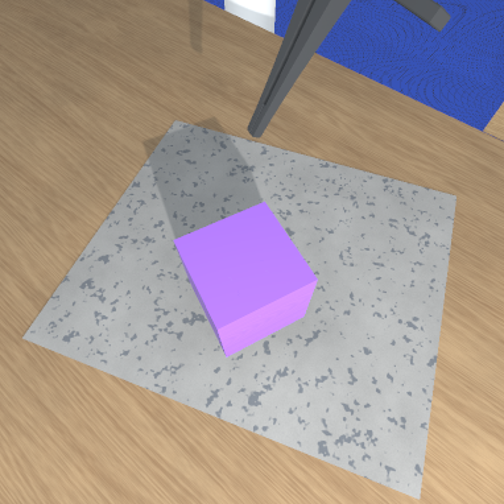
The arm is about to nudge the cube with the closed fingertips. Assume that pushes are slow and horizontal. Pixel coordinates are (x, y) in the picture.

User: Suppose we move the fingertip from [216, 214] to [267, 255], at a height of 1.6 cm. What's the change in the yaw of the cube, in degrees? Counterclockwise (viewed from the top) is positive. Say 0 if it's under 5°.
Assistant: -19
